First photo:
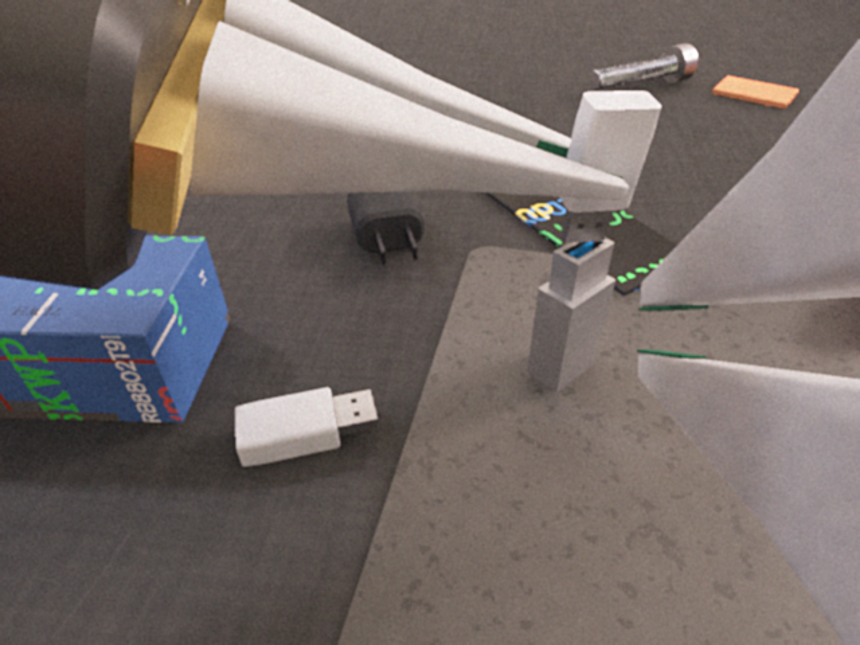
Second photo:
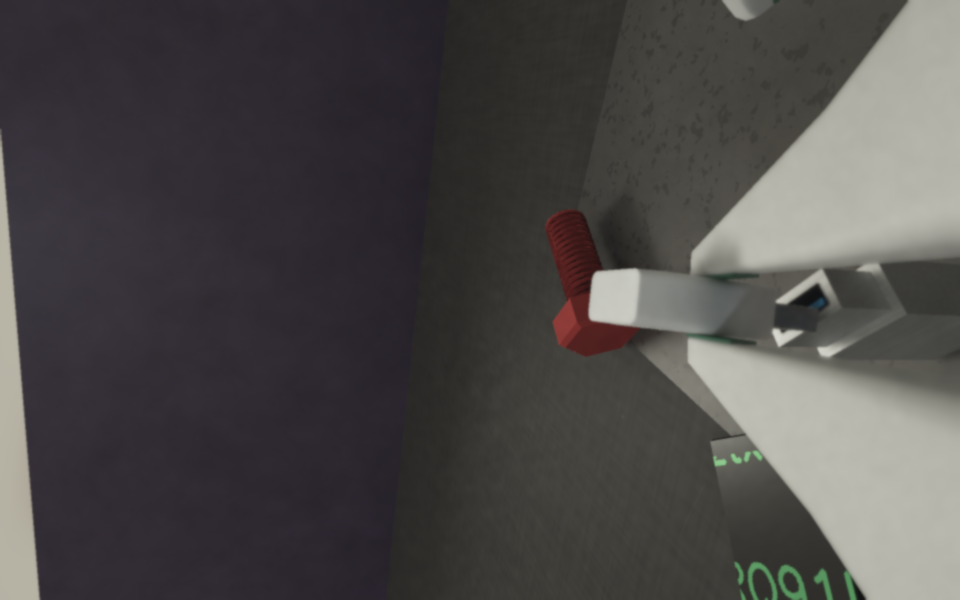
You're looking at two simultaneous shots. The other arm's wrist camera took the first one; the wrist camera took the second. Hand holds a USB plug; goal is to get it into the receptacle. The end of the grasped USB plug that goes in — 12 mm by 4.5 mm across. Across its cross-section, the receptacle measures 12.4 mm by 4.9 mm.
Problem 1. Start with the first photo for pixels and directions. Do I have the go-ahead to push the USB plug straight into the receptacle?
No. Swing the USB plug's tail end 5° left and 3° to the far side, pivoting on its tip. Turn it 31° counterclockwise, as seen from its tail end. Move the USB plug 1.1 mm right and 1.7 mm to the near side. Then guide it straight in.
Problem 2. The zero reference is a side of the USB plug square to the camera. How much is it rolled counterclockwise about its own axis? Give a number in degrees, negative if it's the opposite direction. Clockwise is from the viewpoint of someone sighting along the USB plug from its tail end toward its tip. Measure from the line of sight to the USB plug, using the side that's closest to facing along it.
30
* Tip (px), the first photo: (582, 237)
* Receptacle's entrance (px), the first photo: (584, 247)
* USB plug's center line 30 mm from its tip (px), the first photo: (610, 138)
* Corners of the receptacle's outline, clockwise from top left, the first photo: (563, 251), (590, 235), (604, 242), (577, 259)
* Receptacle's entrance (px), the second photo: (799, 309)
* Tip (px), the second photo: (792, 319)
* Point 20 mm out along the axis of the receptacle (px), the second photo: (717, 306)
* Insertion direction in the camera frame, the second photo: [0.94, 0.03, 0.33]
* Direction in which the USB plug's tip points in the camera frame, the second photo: [0.95, 0.11, 0.28]
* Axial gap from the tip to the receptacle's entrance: 1.8 mm
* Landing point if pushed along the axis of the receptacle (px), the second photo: (800, 319)
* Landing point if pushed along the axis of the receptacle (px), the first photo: (581, 243)
